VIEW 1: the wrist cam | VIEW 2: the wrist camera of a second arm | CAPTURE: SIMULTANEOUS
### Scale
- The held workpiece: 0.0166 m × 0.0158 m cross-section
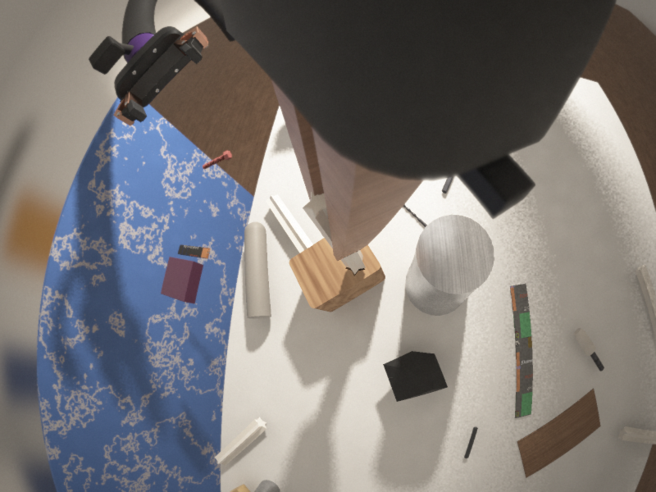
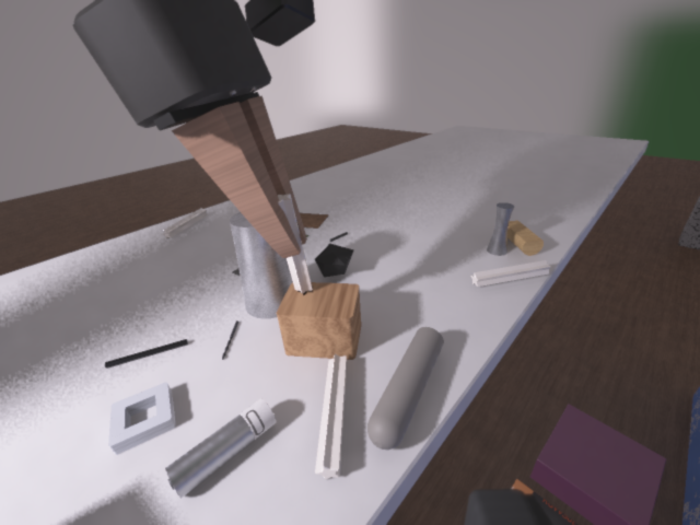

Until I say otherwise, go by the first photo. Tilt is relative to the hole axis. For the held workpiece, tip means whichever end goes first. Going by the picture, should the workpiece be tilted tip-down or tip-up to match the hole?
tip-up
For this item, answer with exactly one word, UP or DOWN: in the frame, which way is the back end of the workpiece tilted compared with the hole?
UP
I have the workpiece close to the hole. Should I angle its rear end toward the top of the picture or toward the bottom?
Bottom
